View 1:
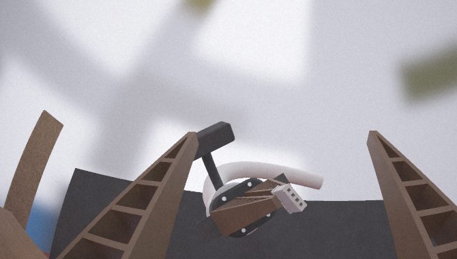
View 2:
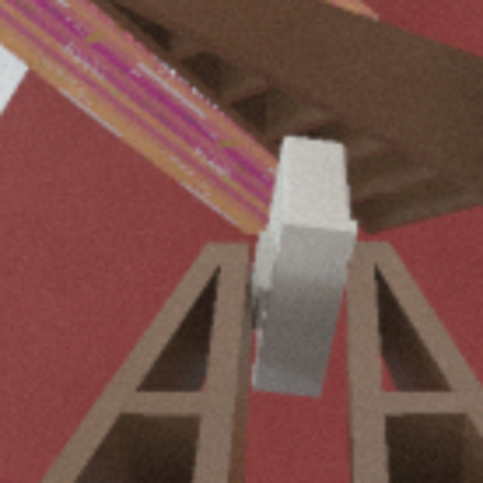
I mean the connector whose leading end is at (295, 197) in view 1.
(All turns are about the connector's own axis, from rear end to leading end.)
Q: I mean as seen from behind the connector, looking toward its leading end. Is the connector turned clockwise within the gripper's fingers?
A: Yes
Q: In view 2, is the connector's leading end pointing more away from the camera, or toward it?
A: Away
